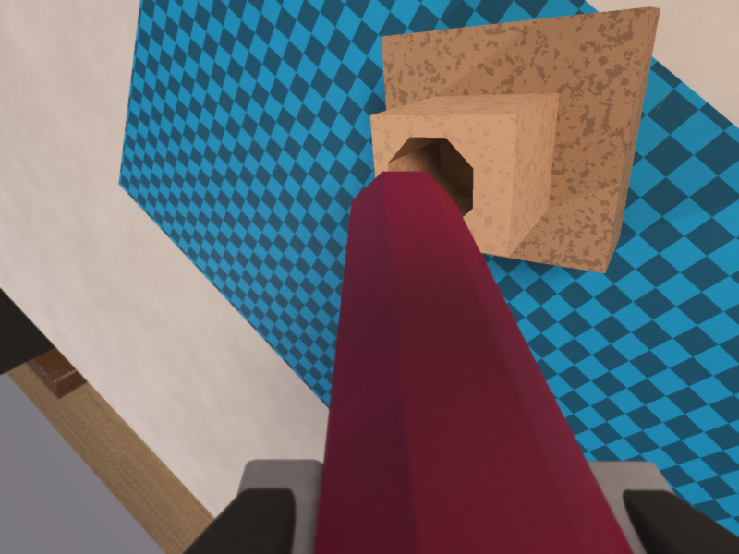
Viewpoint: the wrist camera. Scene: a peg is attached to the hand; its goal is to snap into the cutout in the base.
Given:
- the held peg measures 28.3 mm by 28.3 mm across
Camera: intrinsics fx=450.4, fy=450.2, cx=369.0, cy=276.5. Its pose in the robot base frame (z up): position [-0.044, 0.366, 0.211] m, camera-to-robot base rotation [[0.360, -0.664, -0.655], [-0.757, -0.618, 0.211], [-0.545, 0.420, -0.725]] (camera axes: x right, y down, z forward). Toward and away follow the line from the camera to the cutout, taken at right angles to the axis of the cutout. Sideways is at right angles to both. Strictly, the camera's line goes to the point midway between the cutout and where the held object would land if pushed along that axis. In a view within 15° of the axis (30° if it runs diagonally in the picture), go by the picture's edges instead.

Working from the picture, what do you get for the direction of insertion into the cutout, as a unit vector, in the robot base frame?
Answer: [0.00, 0.00, -1.00]

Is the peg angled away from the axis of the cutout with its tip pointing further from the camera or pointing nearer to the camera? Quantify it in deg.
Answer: 28° further

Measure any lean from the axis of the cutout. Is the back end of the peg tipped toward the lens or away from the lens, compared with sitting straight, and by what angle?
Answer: Toward the lens, 28°

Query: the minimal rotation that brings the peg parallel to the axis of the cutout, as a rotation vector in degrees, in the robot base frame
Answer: [-29, -16, 0]

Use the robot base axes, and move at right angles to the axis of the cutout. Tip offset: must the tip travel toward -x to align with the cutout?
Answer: No

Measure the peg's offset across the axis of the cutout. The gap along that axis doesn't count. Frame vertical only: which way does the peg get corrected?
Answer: Toward the top

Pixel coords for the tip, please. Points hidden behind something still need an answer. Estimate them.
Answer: (402, 220)

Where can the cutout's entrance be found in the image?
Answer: (428, 185)

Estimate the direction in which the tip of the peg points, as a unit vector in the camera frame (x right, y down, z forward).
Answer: [0.00, -0.48, 0.88]

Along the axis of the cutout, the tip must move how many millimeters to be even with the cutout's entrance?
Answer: 21.8 mm

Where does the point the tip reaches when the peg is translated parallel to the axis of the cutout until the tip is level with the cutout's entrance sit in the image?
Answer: (436, 197)

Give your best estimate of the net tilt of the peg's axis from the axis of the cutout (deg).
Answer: 33
